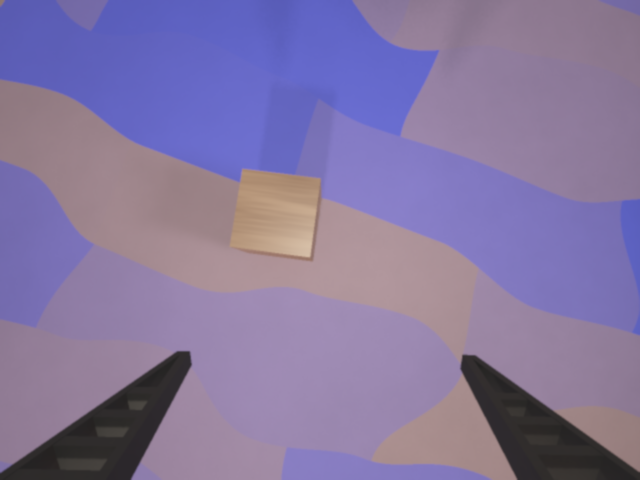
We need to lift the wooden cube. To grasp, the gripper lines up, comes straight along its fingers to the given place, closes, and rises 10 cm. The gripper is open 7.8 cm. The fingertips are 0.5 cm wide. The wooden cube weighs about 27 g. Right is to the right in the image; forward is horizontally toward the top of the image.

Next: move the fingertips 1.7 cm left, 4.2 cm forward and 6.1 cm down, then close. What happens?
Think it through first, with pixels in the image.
Open fingertips: [208, 238] and [371, 240]
Their height above the table: 2.1 cm
Way in: clear.
The fingers overlap it by 1.7 cm from their tips.
Width at the pads: 3.4 cm
Once gripped, the pads press on it head-on.
Weight: about 27 g
Center of mass: [280, 219]
The pads can hold that.
Answer: It's held firmly, and lifts cleanly.

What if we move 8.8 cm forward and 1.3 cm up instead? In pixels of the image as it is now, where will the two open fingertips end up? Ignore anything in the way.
[185, 46] and [465, 45]

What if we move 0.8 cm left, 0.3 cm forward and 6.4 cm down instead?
[227, 322] and [391, 324]

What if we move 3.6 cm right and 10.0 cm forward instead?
[315, 37] and [560, 36]
